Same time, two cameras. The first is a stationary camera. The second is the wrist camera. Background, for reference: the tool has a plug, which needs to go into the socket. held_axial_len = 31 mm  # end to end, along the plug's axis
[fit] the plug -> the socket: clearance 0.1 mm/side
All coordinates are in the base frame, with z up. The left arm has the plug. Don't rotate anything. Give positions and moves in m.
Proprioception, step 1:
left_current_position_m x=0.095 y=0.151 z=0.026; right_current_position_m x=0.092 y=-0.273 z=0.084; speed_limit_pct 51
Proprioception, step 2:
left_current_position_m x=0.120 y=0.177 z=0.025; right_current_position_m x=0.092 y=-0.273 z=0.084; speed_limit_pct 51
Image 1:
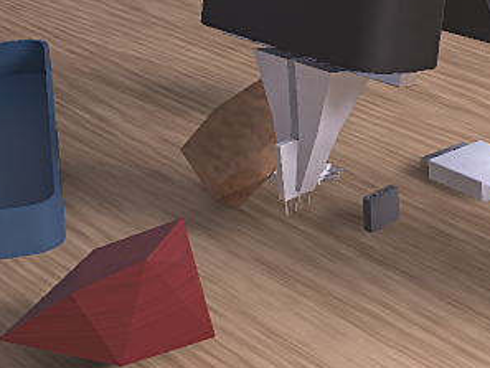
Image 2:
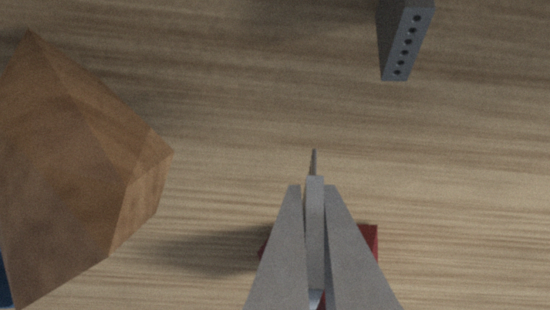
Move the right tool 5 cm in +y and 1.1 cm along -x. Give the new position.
x=0.081 y=-0.223 z=0.084
